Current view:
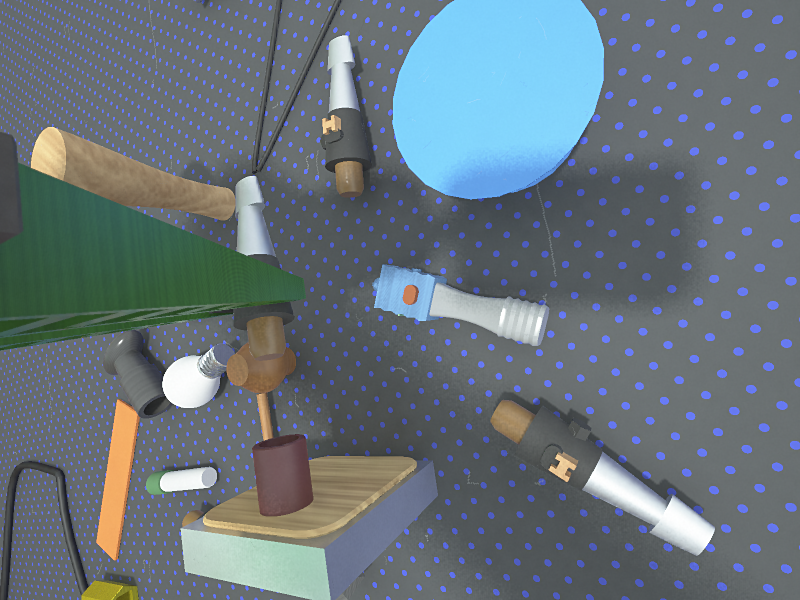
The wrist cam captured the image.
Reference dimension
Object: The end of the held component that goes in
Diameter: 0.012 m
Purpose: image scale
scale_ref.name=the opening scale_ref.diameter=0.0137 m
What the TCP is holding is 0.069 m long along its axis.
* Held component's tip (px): (269, 357)
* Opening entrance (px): (279, 441)
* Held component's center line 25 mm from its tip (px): (260, 288)
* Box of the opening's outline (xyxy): [258, 435, 299, 447]
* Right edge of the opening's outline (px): (299, 436)
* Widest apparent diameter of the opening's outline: 41 px
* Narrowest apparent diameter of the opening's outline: 8 px
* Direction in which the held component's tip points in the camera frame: [0.22, 0.93, -0.29]
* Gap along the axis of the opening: 2.94 cm
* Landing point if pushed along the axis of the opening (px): (280, 444)
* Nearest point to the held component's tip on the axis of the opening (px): (268, 357)
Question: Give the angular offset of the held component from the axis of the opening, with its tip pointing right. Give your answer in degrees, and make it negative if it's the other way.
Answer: 0.4
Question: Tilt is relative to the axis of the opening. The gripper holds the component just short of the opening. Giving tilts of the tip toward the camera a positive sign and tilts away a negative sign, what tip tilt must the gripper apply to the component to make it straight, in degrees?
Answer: -12.8°
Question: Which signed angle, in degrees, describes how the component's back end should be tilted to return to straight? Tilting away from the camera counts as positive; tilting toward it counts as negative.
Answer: -12.8°
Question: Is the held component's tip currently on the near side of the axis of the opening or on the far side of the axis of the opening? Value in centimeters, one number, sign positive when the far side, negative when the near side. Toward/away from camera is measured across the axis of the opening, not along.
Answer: -0.61
